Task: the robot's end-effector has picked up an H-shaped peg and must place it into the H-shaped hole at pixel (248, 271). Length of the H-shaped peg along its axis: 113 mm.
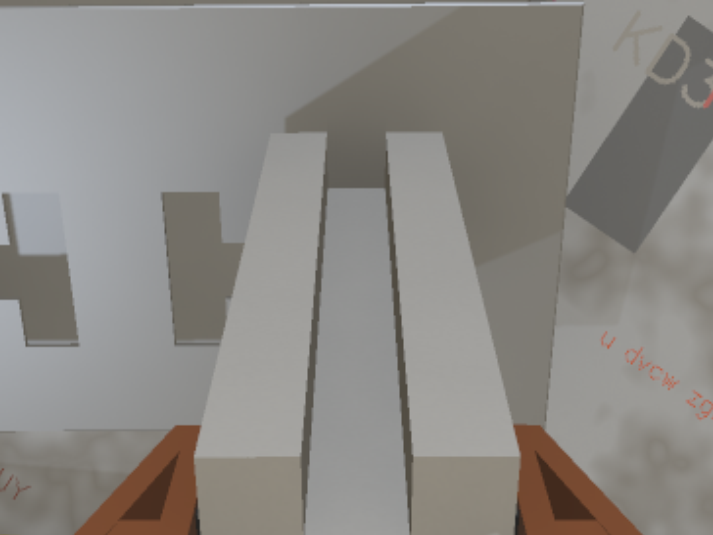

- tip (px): (356, 215)
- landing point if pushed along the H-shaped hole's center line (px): (356, 208)
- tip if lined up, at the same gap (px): (246, 279)
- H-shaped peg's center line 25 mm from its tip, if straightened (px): (357, 261)
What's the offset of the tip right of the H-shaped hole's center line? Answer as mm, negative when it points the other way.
19.0
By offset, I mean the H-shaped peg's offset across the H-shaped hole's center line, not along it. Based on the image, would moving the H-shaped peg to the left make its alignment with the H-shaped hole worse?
No
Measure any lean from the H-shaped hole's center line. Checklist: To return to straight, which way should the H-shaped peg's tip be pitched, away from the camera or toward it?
The tip should be pitched 1.5° away from the camera.
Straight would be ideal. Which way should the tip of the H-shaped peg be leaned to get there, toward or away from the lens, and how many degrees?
Away from the lens, 1.5°
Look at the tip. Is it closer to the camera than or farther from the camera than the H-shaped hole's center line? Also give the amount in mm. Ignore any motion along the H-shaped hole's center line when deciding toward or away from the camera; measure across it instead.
15.0 mm closer
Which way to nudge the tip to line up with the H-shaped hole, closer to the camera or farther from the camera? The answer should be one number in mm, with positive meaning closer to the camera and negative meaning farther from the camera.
-15.0
